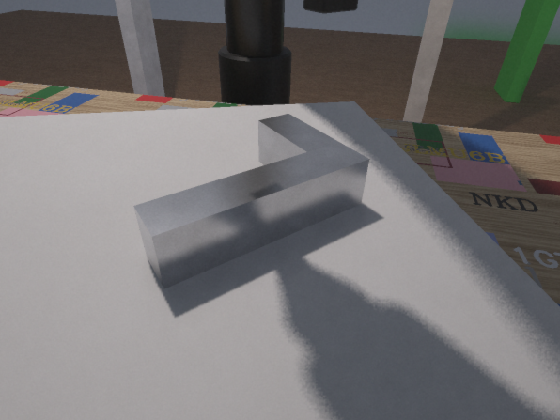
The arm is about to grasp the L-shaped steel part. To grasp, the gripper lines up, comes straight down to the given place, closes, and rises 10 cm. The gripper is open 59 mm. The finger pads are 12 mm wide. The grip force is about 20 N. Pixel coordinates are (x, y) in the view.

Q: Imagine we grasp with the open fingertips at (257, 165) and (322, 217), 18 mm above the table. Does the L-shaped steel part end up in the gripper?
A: Yes.
